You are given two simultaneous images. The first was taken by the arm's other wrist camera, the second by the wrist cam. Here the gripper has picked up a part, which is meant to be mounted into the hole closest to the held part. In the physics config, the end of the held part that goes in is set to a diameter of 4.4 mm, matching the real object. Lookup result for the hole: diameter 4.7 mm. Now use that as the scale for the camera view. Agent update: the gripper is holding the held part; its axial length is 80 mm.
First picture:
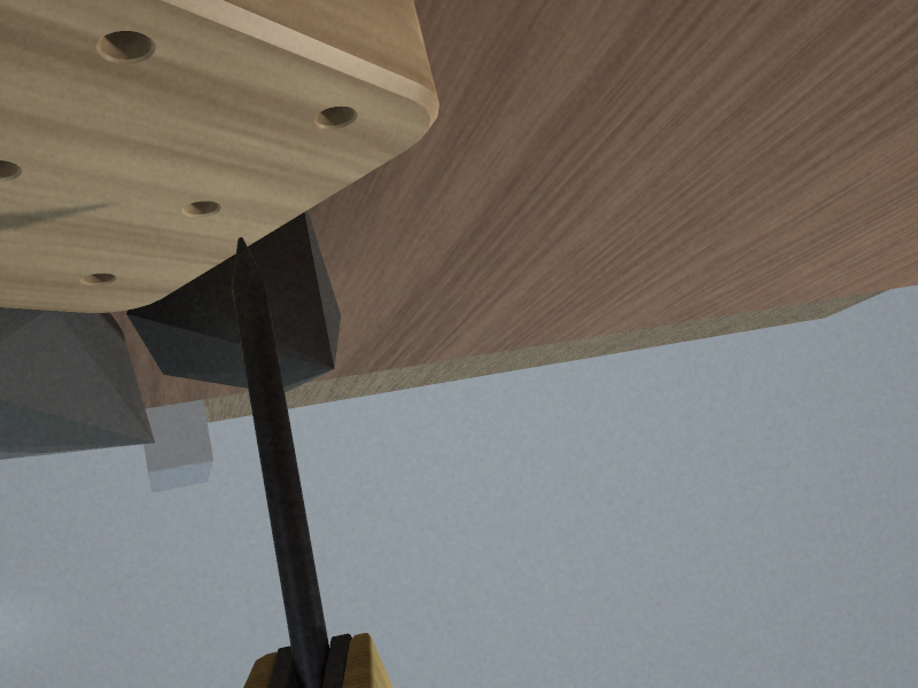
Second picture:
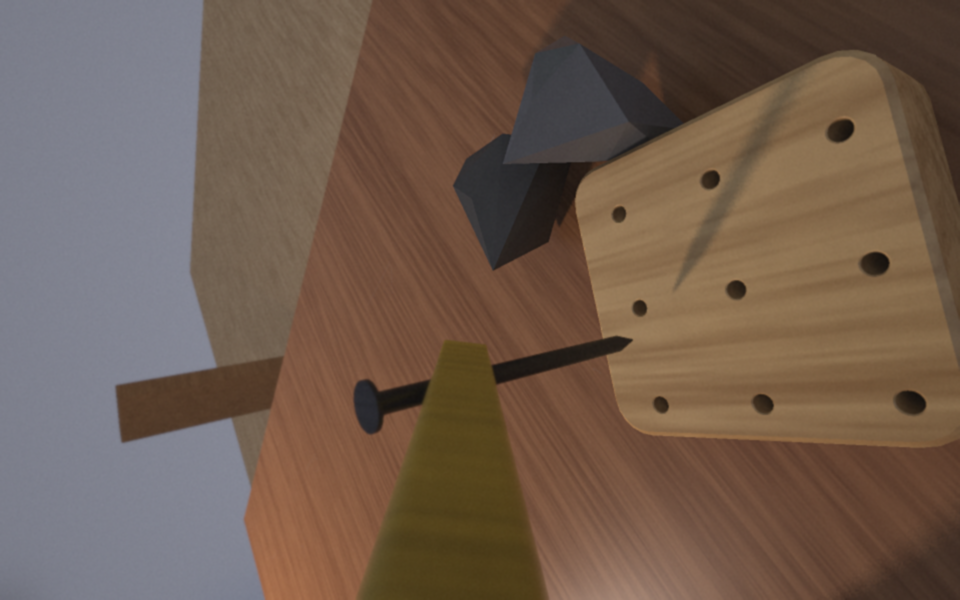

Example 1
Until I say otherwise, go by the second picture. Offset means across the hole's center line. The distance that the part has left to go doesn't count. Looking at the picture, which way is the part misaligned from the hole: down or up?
Down
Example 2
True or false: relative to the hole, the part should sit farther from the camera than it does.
True
